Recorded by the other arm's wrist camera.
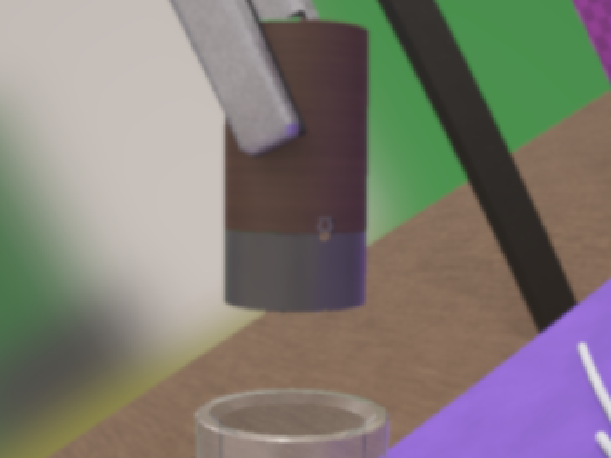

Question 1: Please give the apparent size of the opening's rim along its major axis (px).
147 px
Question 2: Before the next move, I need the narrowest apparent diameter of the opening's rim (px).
38 px
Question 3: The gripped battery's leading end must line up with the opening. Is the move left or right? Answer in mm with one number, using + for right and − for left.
-0.2
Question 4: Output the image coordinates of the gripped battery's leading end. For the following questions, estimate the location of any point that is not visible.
[294, 302]
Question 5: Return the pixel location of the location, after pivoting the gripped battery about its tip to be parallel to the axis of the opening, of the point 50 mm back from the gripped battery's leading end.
[296, 29]
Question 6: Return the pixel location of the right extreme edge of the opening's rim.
[366, 412]
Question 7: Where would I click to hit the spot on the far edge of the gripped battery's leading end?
[294, 293]
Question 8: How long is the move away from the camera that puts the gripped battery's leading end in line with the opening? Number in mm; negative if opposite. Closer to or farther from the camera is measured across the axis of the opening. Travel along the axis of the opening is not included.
0.1
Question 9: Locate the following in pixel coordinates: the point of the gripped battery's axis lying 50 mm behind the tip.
[297, 29]
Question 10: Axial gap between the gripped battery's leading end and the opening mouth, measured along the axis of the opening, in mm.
20.7 mm
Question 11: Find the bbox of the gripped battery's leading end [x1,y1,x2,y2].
[223, 293, 365, 313]
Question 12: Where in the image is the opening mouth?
[292, 412]
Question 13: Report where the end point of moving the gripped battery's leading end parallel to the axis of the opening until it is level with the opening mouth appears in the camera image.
[293, 412]
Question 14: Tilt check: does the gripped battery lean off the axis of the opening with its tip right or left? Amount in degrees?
Left, 0.1 deg
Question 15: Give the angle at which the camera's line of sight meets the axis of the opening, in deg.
74.9 deg
